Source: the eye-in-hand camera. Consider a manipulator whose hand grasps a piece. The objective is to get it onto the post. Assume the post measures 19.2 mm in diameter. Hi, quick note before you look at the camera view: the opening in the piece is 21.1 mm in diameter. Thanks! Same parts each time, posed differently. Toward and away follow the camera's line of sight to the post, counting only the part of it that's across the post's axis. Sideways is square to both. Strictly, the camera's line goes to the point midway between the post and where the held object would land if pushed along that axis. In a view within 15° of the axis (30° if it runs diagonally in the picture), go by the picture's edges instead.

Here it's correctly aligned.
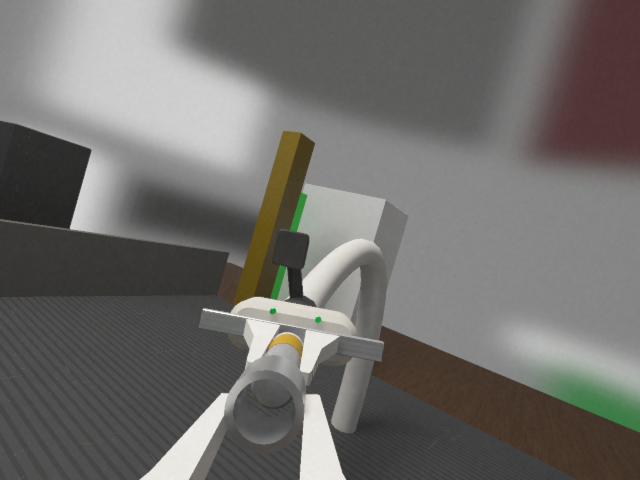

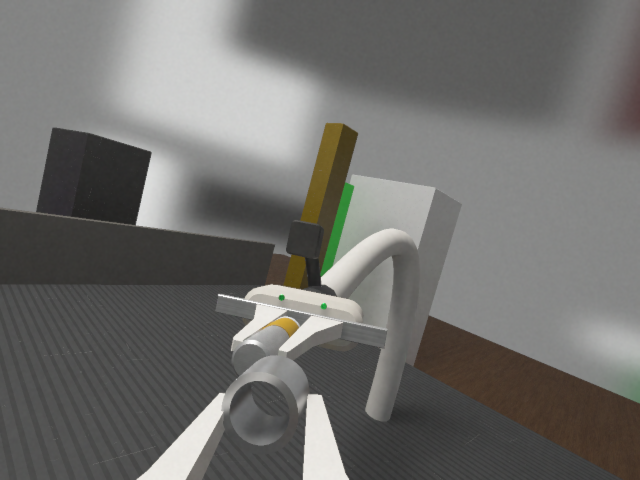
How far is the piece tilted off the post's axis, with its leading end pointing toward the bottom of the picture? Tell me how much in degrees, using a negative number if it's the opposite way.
0.0
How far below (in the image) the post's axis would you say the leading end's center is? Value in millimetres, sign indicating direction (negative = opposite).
6
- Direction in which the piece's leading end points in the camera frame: [0.14, 0.07, 0.99]
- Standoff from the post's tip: 16 mm

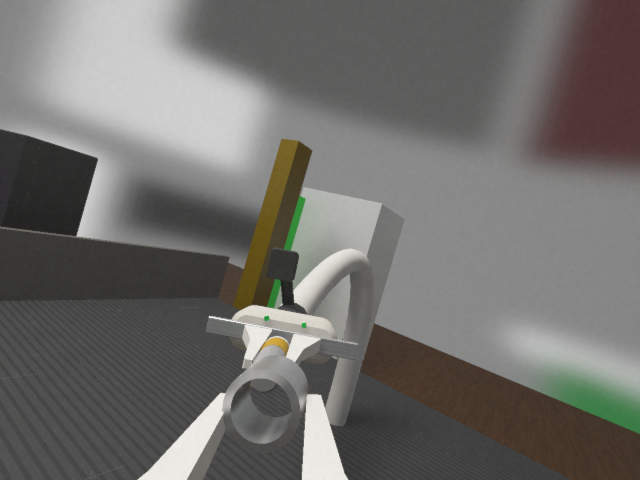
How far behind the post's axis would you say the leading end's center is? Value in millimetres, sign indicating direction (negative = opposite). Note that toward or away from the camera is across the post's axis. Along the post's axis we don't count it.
-16
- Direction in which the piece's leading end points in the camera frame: [0.10, 0.11, 0.99]
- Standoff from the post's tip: 58 mm

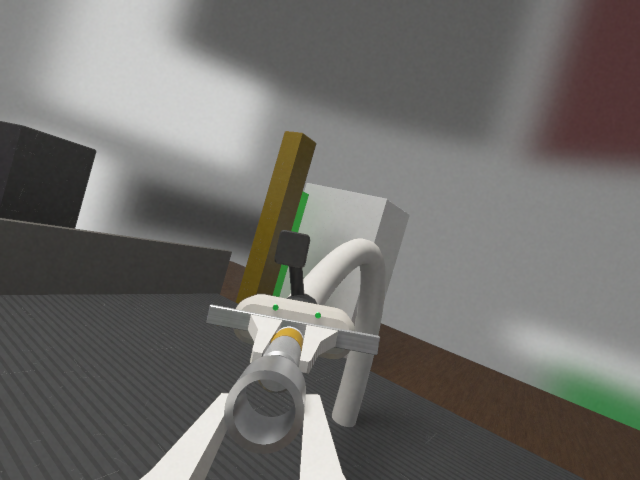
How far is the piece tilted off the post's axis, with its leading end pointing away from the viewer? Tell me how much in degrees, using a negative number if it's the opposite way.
0.3
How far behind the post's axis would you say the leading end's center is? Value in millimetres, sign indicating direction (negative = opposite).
0
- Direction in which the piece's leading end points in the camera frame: [-0.01, 0.10, 1.00]
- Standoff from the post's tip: 20 mm

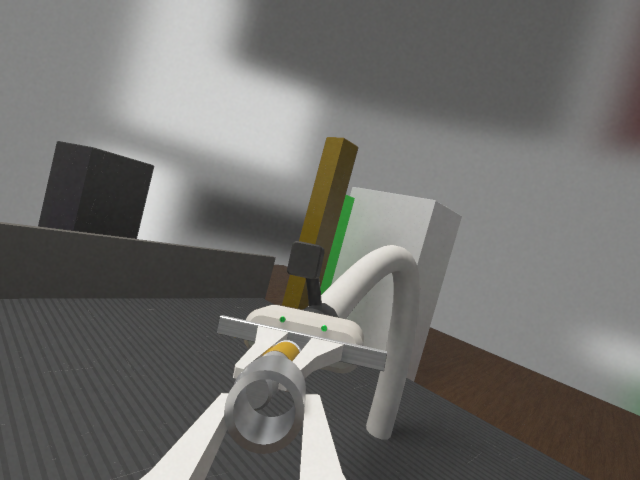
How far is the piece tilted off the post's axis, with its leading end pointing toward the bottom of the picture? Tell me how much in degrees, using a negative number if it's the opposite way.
-0.3
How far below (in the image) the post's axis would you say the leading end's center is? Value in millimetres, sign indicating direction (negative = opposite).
-8
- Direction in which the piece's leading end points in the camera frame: [-0.01, 0.10, 1.00]
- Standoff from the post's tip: 20 mm

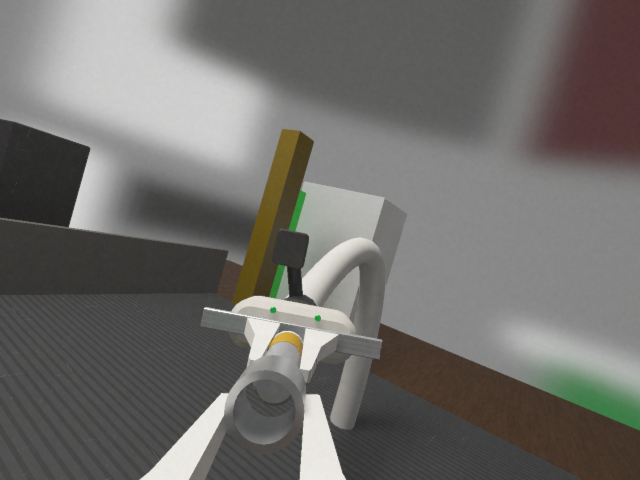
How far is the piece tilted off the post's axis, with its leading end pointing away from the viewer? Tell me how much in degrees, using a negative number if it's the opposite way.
0.3
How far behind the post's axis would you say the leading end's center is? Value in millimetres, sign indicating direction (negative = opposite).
0
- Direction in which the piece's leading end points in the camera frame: [-0.01, 0.10, 1.00]
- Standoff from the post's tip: 8 mm

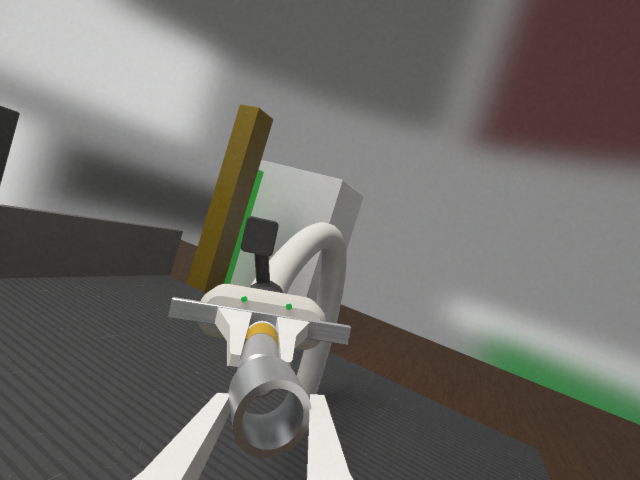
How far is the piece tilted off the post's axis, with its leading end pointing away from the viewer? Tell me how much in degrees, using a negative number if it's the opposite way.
-4.6
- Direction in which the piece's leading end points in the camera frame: [-0.32, -0.06, 0.94]
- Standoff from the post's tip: 13 mm

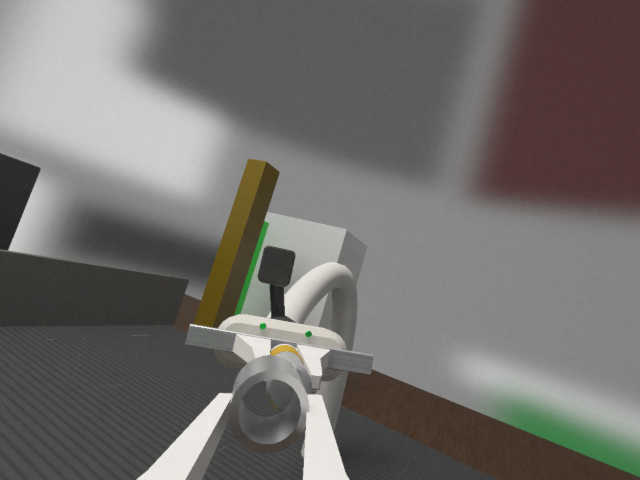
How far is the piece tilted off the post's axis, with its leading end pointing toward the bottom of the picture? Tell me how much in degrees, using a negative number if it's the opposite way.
-5.5
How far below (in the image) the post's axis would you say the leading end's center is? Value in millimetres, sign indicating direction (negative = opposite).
0
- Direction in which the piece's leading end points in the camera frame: [-0.18, 0.09, 0.98]
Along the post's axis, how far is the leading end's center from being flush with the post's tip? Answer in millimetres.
Unclear from nearly end-on: roughly 0 to 9 mm. A look from the side would help.
